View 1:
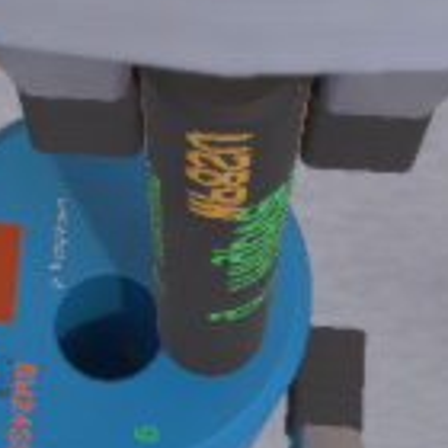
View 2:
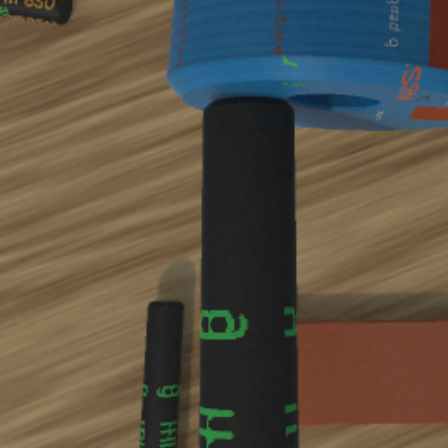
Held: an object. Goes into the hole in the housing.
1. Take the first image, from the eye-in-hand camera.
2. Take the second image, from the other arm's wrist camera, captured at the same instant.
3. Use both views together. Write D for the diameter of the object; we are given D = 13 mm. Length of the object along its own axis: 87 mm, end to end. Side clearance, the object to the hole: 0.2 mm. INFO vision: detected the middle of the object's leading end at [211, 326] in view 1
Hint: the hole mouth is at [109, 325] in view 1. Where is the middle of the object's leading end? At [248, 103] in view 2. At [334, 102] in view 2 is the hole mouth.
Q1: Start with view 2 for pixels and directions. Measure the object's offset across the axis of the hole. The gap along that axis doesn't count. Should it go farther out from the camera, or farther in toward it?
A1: Farther in toward the camera, 1.4 mm.
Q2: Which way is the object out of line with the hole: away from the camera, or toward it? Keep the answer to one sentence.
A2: It is out of line away from the camera.
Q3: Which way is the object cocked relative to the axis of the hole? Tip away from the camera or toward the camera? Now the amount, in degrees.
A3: away, 1 deg
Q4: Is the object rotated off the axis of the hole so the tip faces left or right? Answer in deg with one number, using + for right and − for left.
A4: -4
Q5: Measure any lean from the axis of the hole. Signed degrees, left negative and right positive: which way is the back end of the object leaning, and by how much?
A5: +4°
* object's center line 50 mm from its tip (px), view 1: [218, 196]
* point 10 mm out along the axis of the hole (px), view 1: [112, 303]
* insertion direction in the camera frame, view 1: [-0.06, 0.33, 0.94]
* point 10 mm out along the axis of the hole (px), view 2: [330, 173]
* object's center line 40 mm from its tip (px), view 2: [249, 401]
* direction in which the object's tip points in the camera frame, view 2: [-0.03, -0.97, 0.25]
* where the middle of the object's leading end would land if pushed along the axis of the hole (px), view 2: [249, 99]
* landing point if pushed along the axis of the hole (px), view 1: [210, 327]
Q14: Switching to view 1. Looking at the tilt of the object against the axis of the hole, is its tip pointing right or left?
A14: right
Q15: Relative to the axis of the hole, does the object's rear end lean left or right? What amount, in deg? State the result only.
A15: left, 4 deg
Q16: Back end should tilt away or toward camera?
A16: away
